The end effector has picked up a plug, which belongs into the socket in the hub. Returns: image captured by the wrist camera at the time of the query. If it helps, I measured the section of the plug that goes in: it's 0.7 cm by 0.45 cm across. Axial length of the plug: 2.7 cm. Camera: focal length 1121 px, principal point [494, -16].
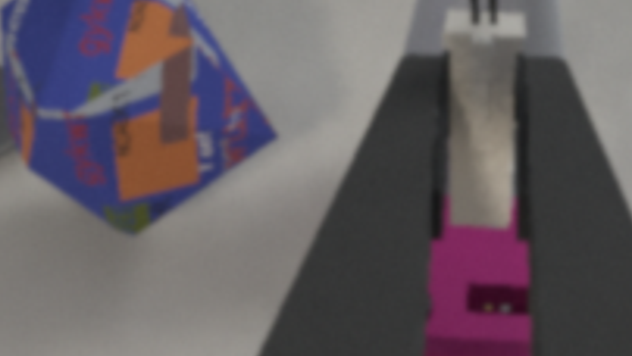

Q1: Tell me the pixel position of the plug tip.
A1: [480, 215]
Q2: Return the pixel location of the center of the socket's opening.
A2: [497, 299]
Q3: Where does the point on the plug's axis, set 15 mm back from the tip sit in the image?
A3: [482, 112]
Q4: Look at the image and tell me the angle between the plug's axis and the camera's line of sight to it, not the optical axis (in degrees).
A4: 51
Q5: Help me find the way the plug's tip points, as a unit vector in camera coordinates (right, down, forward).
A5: [-0.02, 0.89, 0.46]
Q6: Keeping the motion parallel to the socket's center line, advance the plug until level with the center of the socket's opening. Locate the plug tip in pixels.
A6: [475, 294]
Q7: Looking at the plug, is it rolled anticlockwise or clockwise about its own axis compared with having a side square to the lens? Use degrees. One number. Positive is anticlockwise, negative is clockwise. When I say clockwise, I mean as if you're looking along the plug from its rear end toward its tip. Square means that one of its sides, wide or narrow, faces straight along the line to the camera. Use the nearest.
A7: -5
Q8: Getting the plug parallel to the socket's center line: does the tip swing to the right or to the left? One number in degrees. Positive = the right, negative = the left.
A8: -2
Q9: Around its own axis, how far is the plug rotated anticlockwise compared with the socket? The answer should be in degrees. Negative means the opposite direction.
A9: -5
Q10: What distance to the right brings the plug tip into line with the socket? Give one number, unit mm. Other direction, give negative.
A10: 2.8
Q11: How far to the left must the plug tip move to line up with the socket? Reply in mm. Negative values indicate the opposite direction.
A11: -2.8
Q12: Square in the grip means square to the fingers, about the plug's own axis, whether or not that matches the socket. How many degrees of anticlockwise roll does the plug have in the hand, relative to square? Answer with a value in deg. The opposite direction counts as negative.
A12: -5
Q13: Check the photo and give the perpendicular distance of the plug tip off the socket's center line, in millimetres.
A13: 2.9
